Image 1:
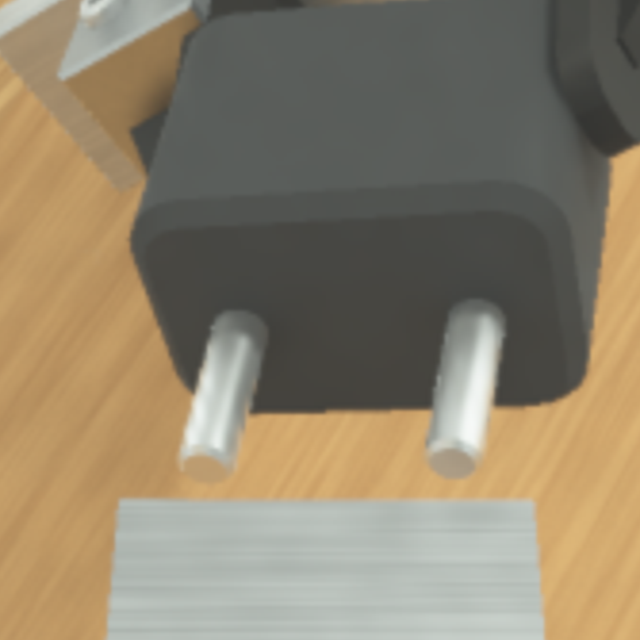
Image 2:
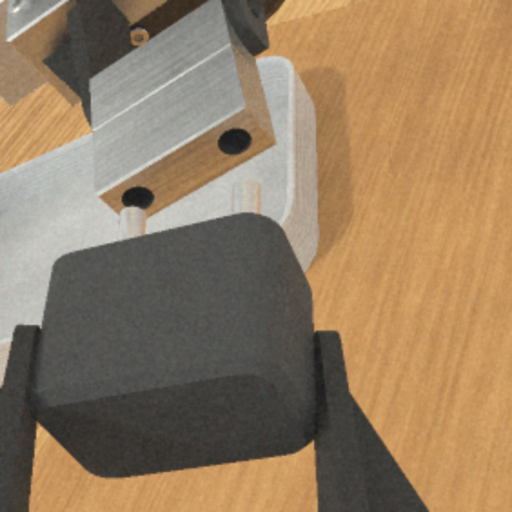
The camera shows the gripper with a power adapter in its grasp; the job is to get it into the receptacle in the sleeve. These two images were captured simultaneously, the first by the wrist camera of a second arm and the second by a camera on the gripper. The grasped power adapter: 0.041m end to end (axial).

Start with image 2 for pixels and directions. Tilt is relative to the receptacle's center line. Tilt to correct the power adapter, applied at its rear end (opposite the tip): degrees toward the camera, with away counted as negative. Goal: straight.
2.5°
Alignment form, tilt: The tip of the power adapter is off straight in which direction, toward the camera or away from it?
The tip is off straight by 2.5° toward the camera.
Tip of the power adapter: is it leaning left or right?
Right.
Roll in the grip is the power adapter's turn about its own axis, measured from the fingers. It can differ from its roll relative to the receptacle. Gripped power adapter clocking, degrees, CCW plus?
+23.2°
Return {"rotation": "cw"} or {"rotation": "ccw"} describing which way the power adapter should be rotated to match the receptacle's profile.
{"rotation": "ccw"}
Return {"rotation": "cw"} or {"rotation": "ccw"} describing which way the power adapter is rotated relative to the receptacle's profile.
{"rotation": "cw"}
